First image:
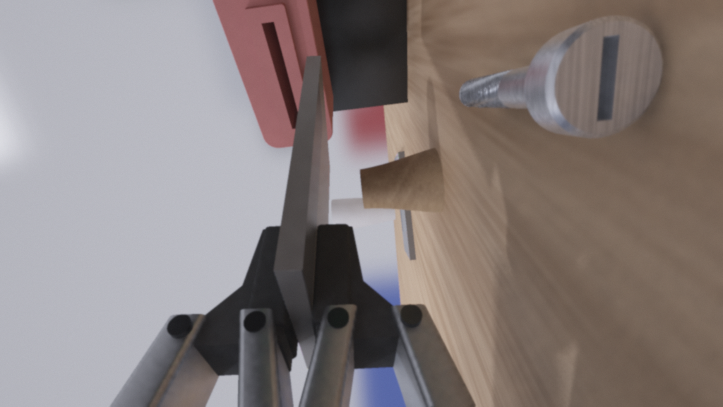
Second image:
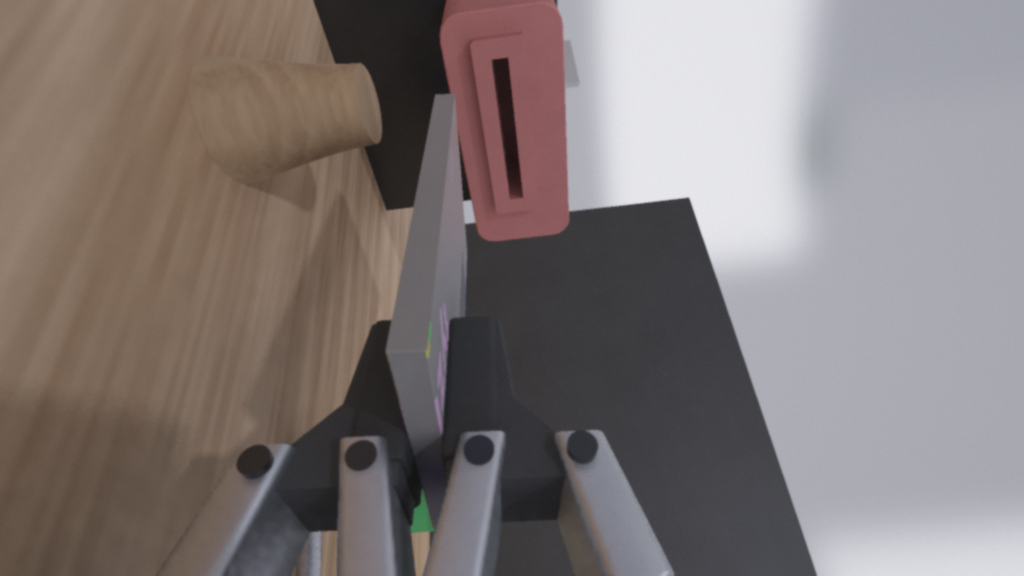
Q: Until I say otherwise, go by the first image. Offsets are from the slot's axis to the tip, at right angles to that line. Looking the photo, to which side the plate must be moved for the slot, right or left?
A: Left
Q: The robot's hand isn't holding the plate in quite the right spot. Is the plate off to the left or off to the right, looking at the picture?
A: It's off to the right.
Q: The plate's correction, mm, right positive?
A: -19 mm
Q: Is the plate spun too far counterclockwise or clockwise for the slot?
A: Clockwise
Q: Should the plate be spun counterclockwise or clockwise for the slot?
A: Counterclockwise
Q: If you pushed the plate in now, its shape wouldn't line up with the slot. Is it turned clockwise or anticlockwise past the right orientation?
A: It's turned clockwise past it.
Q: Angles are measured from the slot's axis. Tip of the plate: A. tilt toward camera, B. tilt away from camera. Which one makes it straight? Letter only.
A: B
